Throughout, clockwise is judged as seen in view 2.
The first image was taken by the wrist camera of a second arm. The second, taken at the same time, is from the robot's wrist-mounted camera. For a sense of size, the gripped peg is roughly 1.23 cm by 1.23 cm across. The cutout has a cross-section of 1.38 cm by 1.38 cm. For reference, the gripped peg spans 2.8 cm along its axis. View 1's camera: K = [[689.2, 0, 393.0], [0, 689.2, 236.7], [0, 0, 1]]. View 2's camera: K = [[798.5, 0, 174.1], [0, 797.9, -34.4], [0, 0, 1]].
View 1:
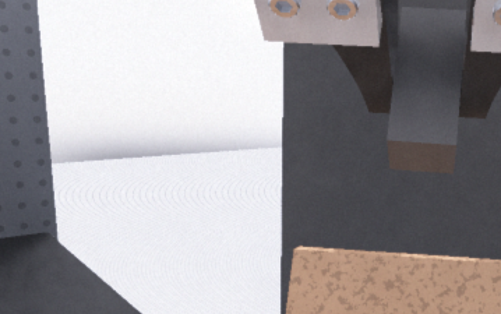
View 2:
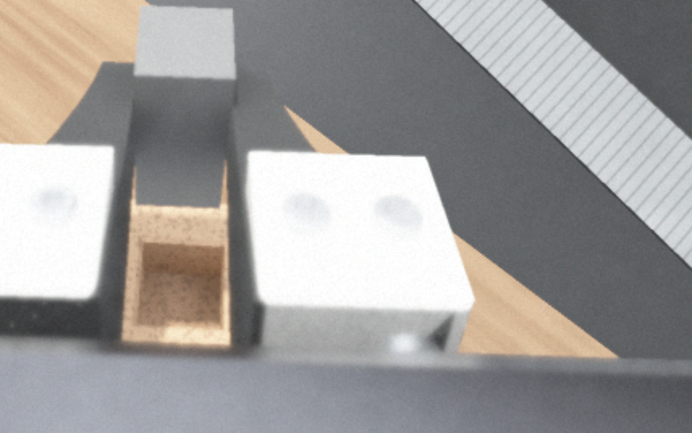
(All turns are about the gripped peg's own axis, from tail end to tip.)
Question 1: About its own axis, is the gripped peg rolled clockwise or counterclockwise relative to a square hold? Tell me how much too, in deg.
0 deg
